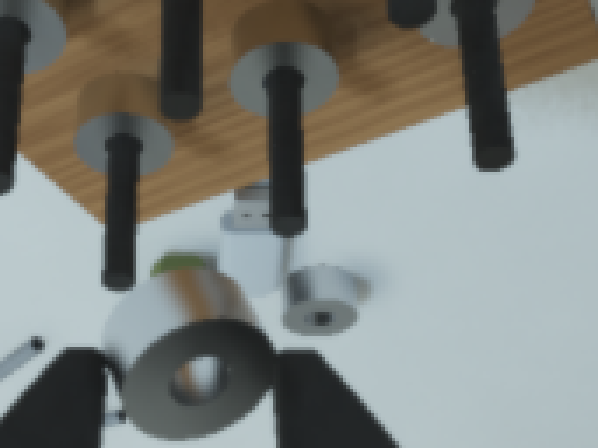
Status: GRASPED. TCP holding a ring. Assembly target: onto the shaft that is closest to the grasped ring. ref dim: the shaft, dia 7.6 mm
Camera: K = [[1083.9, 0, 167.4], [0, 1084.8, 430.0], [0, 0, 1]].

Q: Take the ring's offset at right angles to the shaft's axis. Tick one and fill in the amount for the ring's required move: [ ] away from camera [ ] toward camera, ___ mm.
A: Away from camera, 5 mm
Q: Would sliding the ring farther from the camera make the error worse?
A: No
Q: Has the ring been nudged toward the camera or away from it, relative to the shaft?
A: Toward it
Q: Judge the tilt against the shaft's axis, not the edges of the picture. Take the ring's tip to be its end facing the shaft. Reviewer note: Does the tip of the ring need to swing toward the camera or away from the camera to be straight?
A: The tip needs to swing 20° toward the camera.
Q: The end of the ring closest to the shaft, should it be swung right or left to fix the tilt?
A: It should be swung right.
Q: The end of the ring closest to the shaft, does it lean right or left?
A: It leans left.
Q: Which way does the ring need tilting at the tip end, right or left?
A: Right
